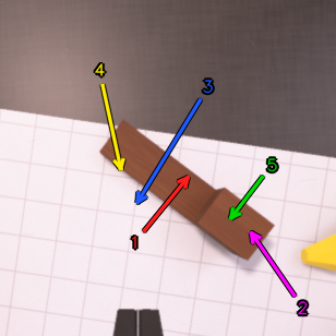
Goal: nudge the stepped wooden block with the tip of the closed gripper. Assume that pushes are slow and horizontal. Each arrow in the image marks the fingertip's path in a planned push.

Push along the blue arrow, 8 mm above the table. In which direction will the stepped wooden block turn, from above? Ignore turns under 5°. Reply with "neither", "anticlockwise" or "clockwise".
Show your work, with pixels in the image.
The push goes from (200, 99) to (137, 202).
In the image, it goes mostly down.
The center of mass is at (200, 202).
The push's line passes left of the center of mass.
Pushing down, left of the center of mass, turns it counterclockwise.
Answer: anticlockwise
